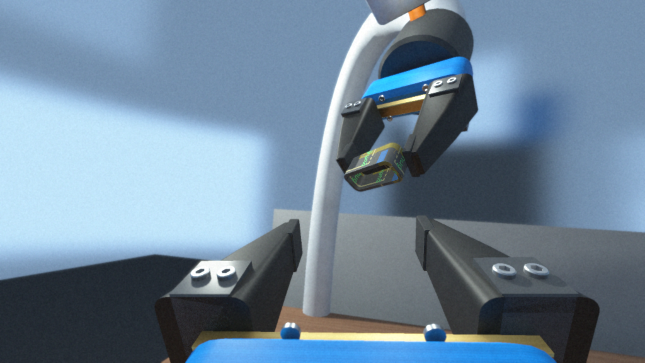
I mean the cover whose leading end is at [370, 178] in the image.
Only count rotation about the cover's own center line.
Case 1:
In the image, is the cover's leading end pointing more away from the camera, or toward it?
toward

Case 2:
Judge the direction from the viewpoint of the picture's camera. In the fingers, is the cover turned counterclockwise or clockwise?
counterclockwise
